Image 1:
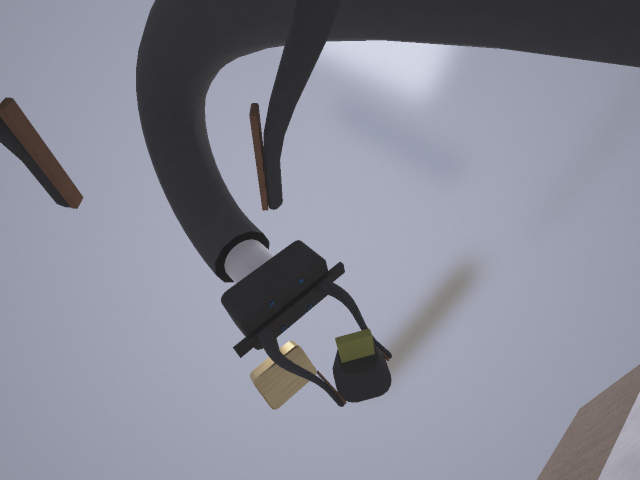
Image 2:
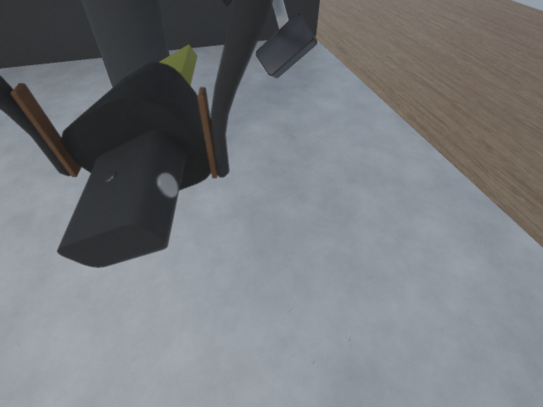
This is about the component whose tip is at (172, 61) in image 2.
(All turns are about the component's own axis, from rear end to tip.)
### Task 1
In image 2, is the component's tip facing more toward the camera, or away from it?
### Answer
Away
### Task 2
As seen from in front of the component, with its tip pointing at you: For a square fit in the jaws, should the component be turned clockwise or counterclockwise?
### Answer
Counterclockwise
